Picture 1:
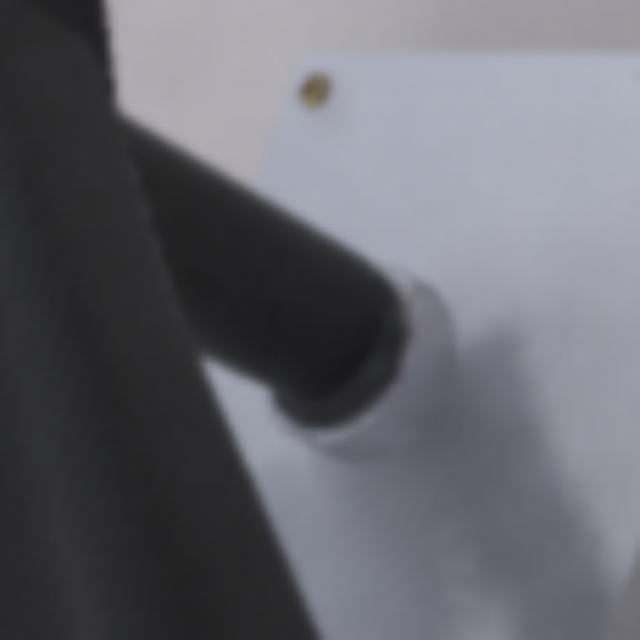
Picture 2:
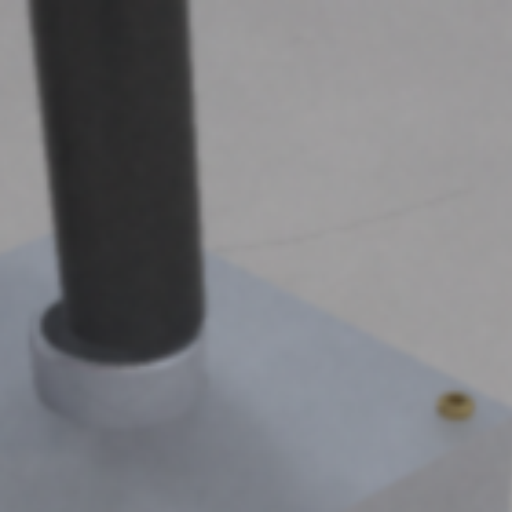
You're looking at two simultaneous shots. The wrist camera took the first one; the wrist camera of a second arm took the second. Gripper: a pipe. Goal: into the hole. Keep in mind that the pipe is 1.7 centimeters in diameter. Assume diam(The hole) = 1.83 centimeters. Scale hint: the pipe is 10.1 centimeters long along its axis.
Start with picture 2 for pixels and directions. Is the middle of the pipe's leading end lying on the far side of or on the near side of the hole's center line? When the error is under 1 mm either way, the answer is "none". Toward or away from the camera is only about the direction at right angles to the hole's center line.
none
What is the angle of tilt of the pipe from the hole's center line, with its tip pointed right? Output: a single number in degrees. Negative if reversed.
1
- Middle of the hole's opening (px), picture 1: (333, 345)
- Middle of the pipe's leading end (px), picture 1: (320, 324)
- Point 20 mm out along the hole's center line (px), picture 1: (204, 274)
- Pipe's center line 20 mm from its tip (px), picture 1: (191, 255)
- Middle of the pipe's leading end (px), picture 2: (135, 313)
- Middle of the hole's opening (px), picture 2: (117, 324)
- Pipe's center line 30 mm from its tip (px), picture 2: (112, 45)
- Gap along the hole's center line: 1.5 mm
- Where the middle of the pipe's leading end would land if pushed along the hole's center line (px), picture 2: (135, 324)
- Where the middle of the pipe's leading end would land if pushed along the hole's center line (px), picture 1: (329, 329)
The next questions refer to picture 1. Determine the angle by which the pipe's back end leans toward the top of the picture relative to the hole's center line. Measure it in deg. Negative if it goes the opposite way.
-1
